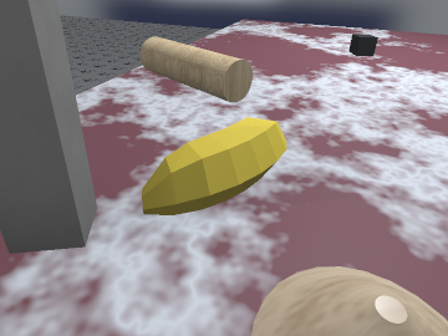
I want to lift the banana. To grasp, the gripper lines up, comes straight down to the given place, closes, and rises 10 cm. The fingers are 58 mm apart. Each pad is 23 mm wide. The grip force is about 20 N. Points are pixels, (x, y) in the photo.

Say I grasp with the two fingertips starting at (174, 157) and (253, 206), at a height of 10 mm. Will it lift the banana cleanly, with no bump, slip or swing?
Yes.
